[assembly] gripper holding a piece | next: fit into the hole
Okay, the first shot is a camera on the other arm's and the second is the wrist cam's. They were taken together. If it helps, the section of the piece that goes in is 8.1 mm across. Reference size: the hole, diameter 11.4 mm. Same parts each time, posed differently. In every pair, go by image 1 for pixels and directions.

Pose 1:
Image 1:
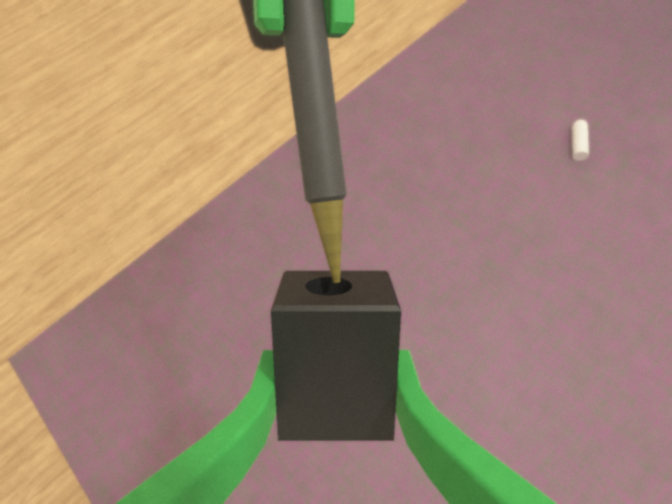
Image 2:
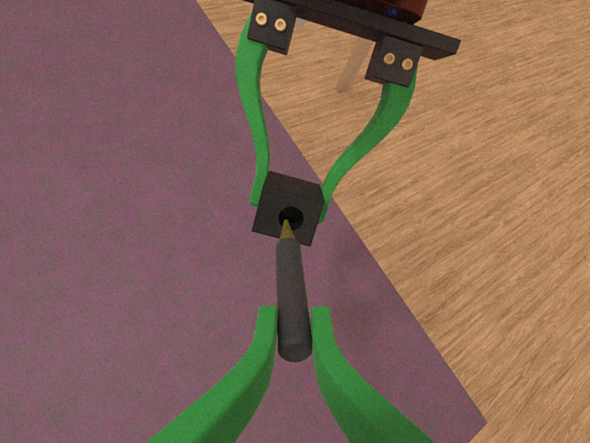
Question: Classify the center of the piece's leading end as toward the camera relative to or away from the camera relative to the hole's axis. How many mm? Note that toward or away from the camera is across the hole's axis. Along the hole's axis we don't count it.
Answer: Away, 2 mm

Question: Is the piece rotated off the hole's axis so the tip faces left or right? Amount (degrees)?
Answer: Right, 7°

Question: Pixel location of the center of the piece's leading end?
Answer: (336,281)

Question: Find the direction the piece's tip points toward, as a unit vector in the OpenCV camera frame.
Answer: [0.13, 0.99, 0.11]

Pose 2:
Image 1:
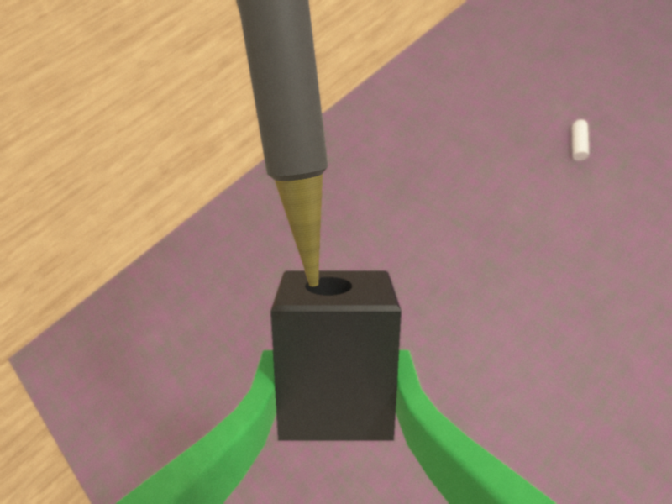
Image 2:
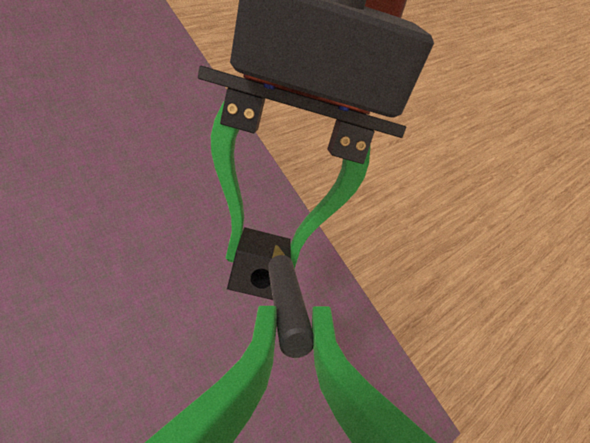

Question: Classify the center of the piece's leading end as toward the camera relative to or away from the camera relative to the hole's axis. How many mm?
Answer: Toward, 23 mm

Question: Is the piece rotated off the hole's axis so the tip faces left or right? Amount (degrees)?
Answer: Right, 6°

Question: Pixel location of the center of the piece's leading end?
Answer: (313,284)

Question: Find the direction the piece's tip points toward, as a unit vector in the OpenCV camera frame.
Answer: [0.11, 0.94, 0.34]

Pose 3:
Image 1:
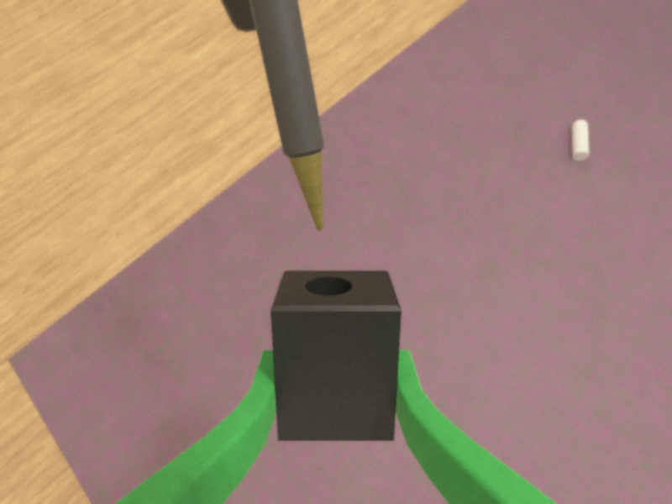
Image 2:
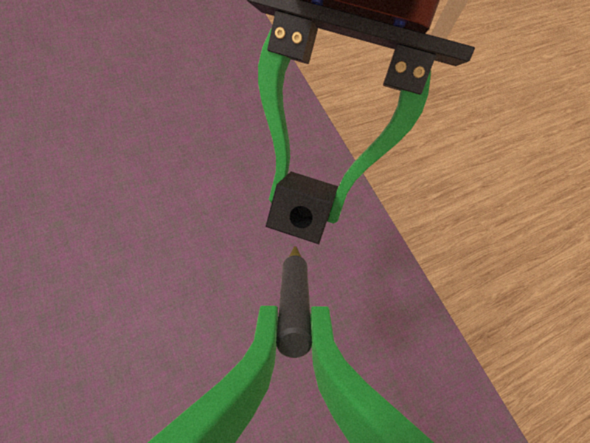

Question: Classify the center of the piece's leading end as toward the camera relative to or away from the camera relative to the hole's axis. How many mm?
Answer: Away, 11 mm

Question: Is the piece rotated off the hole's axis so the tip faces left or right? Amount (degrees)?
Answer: Right, 10°

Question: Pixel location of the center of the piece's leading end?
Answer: (320,229)

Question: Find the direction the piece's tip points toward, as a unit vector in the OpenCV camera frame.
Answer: [0.18, 0.91, 0.36]

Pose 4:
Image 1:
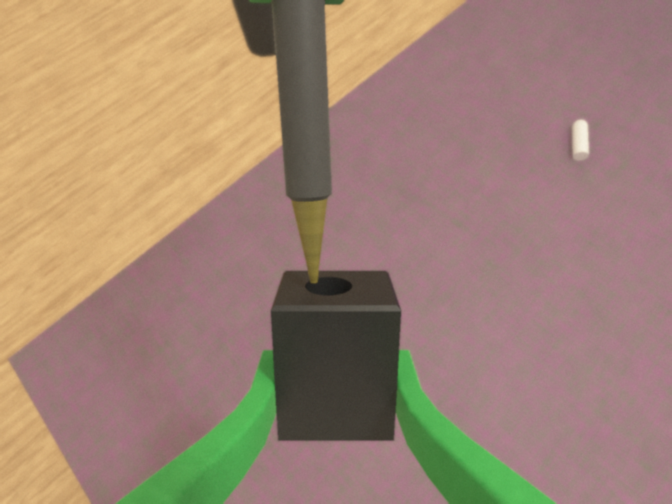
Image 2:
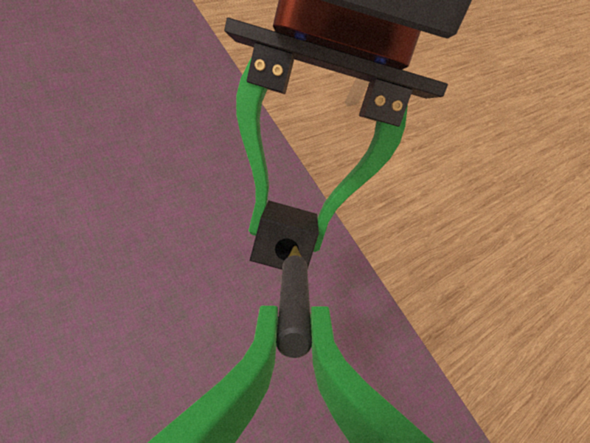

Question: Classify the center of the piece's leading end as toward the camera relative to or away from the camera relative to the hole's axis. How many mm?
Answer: Toward, 3 mm

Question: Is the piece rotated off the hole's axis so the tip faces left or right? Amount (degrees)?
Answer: Right, 2°

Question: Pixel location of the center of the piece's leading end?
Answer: (313,281)

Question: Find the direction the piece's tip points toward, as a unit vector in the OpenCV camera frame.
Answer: [0.04, 0.95, 0.30]

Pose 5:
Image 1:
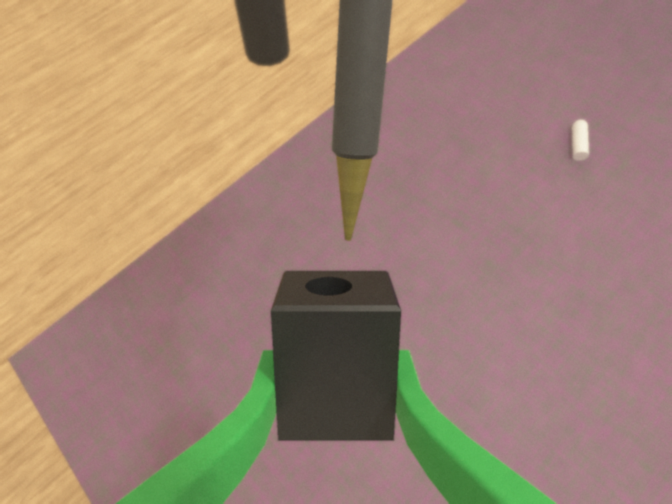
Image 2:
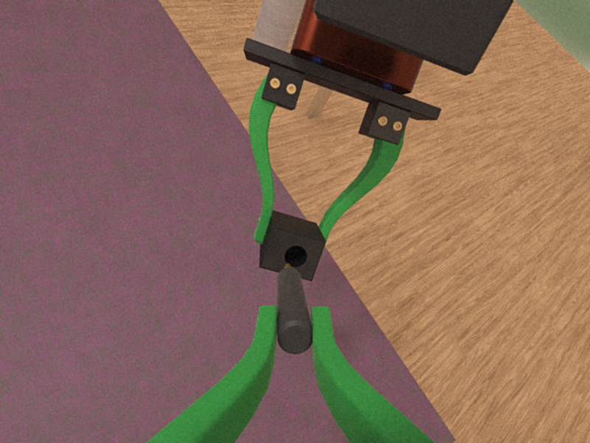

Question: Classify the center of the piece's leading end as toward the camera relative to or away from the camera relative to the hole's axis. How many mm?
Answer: Away, 1 mm

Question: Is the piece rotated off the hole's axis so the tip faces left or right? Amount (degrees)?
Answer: Left, 3°

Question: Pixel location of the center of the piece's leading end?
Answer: (347,239)

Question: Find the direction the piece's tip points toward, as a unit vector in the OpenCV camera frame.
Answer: [-0.06, 0.92, 0.39]
